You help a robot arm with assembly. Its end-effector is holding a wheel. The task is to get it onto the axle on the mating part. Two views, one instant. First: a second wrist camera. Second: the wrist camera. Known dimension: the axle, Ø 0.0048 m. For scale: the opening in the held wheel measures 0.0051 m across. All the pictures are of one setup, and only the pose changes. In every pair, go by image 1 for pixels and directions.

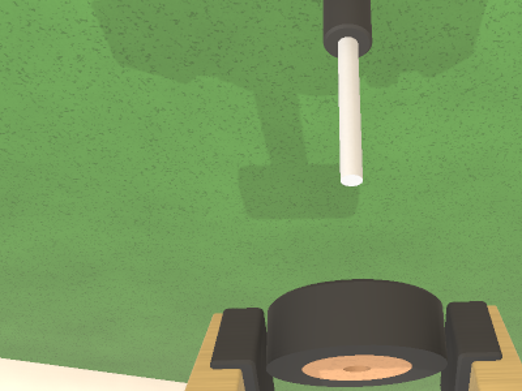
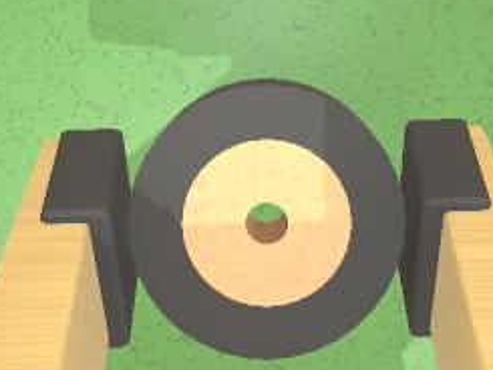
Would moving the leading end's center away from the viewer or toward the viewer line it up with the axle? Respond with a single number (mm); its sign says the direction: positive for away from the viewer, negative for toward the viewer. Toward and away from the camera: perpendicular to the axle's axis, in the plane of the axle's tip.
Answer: 0
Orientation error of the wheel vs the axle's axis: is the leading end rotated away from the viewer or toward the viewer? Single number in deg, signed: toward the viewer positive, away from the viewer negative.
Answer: 0
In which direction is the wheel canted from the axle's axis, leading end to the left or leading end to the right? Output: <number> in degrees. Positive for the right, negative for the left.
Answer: 0
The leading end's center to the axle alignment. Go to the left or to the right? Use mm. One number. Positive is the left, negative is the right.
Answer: 0
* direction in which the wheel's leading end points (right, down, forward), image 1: [-0.03, -0.92, 0.39]

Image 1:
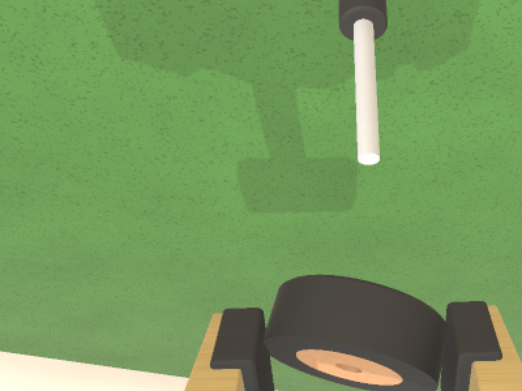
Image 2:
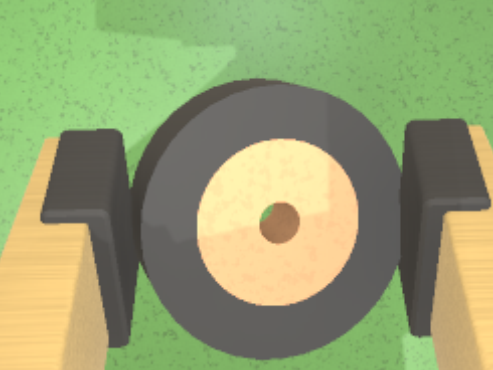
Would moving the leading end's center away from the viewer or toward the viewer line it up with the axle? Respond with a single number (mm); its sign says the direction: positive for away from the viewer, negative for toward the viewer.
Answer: 0
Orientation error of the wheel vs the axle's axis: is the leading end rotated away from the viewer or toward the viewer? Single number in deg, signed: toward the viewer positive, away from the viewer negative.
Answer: -1
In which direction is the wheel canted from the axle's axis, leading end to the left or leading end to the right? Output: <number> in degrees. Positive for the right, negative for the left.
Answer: 15
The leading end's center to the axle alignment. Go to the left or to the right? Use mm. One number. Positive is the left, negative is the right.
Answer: -2
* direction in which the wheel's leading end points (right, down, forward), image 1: [0.23, -0.89, 0.38]

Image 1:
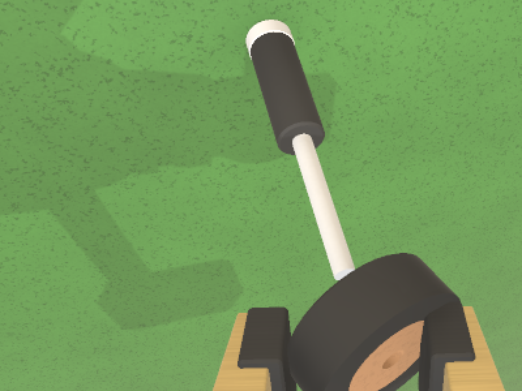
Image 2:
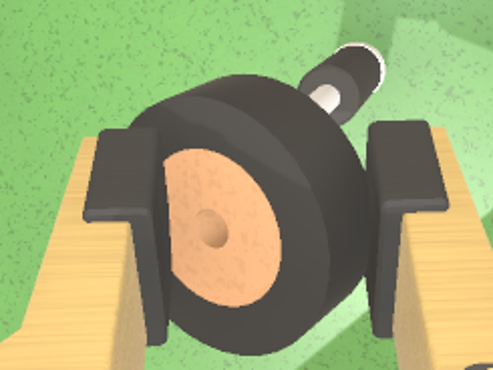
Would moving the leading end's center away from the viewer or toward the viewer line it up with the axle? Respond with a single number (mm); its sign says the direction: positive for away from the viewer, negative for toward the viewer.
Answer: 5
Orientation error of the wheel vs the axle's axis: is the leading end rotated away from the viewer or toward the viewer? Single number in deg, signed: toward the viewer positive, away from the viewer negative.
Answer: -4
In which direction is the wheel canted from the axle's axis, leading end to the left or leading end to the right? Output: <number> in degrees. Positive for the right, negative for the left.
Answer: -21
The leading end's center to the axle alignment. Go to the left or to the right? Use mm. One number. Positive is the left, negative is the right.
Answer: -1
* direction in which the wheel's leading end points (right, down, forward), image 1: [-0.60, -0.65, 0.46]

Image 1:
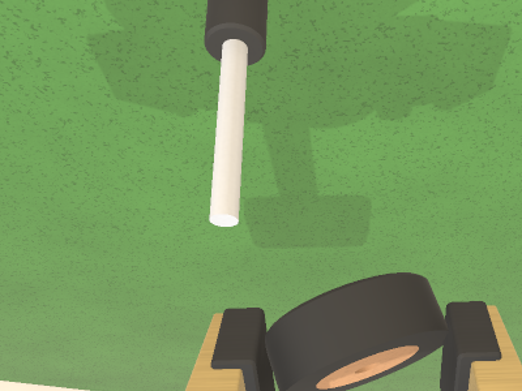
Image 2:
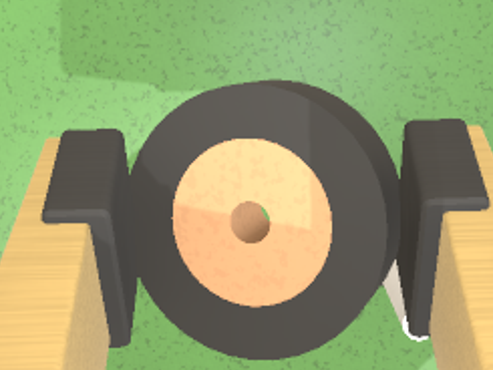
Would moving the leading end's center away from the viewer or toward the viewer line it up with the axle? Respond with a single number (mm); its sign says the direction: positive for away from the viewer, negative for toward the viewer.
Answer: -18
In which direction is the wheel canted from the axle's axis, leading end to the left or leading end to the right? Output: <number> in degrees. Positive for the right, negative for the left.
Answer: -19
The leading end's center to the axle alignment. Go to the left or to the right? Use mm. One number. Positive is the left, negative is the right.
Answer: 22
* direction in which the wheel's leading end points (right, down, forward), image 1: [-0.35, -0.88, 0.33]

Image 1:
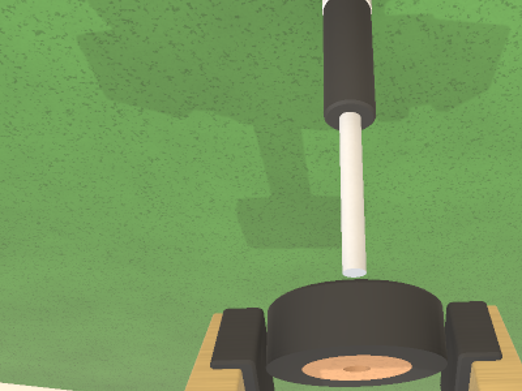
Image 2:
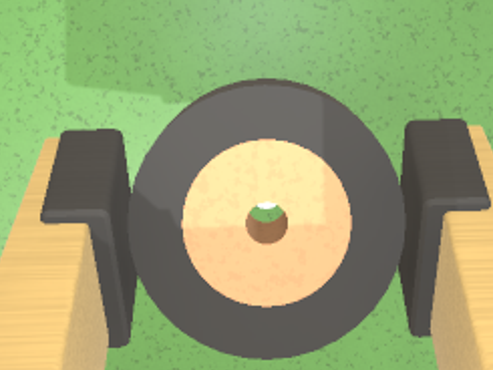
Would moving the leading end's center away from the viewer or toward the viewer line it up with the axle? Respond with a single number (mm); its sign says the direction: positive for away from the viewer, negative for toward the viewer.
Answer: 0
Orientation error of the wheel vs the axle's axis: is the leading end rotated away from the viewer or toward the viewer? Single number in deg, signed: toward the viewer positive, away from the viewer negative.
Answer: 0
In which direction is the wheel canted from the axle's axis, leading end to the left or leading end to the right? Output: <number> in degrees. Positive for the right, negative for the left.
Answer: 0
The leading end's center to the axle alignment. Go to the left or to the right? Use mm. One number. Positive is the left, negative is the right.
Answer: 0
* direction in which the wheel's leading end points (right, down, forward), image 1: [-0.03, -0.92, 0.39]
